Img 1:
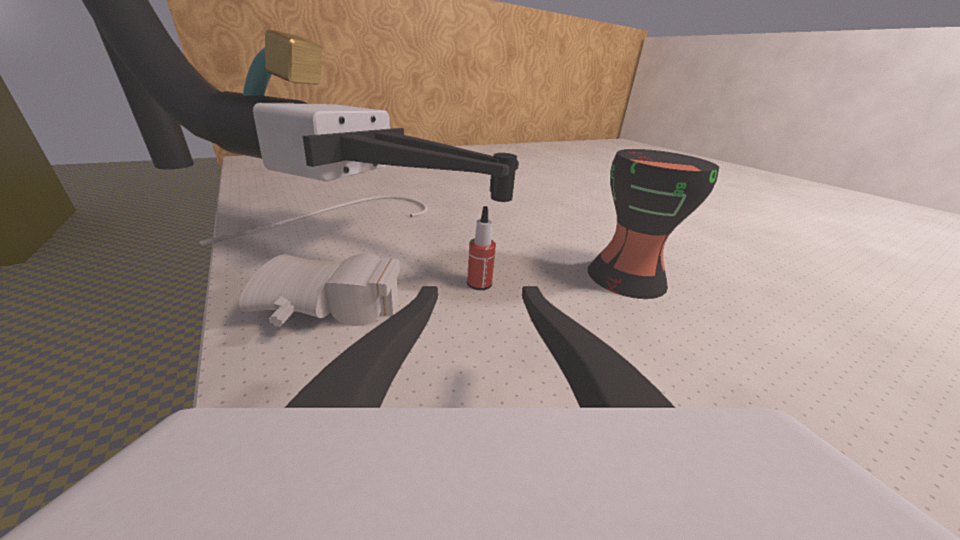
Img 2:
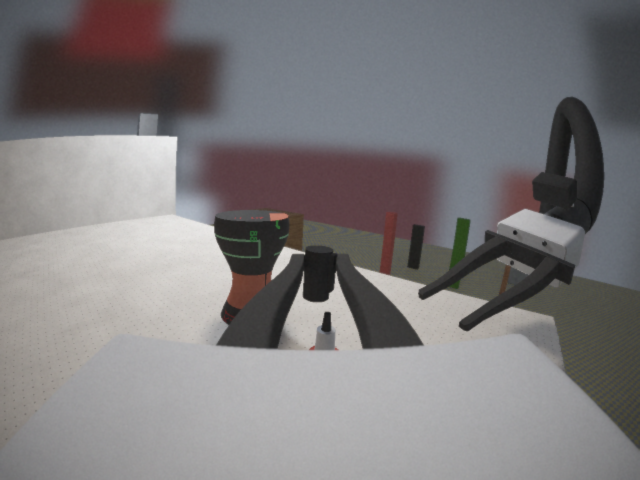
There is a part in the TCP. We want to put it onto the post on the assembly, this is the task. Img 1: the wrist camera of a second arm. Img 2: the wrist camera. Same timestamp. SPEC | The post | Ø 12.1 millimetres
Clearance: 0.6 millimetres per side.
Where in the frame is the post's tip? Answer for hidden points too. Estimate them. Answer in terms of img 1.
(485, 206)
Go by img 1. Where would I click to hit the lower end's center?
(501, 198)
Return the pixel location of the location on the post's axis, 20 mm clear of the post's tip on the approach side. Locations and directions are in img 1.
(487, 177)
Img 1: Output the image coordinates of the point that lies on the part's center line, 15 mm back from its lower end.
(503, 176)
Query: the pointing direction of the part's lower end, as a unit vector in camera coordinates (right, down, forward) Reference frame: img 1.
[-0.06, 0.85, 0.52]
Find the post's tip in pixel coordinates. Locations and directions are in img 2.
(327, 312)
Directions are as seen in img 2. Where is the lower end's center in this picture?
(315, 297)
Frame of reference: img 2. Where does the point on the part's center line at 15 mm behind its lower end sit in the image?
(317, 272)
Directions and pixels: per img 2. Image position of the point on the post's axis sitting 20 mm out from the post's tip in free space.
(330, 279)
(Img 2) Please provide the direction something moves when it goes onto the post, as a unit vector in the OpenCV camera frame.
[-0.06, 0.97, 0.23]
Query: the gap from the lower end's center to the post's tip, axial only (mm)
5.4 mm
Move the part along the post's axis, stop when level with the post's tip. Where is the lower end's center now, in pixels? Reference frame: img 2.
(315, 305)
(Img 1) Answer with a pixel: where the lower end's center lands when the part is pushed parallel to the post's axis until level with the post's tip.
(500, 206)
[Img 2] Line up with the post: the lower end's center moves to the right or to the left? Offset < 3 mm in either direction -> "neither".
right
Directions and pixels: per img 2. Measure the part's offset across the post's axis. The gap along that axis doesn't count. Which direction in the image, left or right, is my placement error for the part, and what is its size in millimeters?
Left, 7.3 mm
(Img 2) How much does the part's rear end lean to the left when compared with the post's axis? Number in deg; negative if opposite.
-1
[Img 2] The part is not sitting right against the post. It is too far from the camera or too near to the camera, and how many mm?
Too far from the camera, by 8.3 mm.
